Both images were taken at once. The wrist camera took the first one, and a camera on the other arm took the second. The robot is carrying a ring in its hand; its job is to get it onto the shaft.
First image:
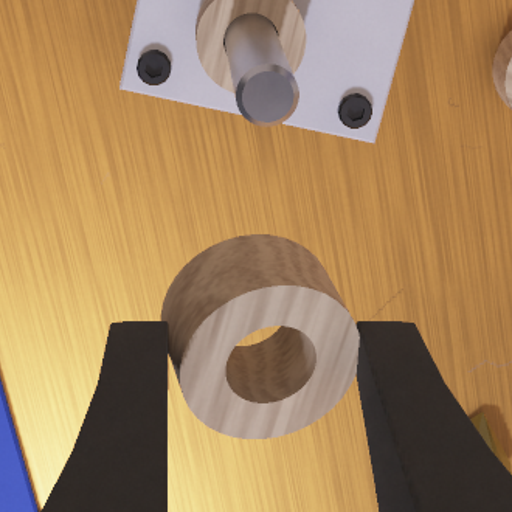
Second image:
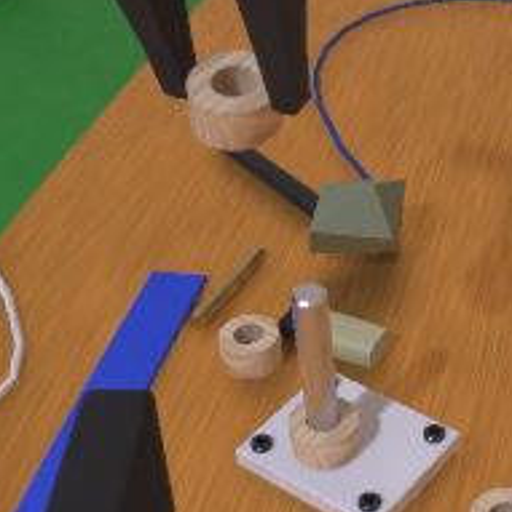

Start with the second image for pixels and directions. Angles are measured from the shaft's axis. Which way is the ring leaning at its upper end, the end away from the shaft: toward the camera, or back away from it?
Toward the camera

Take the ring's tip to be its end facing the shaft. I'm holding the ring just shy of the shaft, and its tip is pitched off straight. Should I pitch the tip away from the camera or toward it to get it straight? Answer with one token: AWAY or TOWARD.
TOWARD

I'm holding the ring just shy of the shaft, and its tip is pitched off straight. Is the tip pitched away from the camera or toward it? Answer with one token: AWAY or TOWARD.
AWAY

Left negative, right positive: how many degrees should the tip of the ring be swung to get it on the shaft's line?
3°

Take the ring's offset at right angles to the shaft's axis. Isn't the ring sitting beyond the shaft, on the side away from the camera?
No

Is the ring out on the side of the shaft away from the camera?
No

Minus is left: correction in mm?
11.0 mm

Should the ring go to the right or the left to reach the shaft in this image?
The right

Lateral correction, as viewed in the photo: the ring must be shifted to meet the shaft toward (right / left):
Right
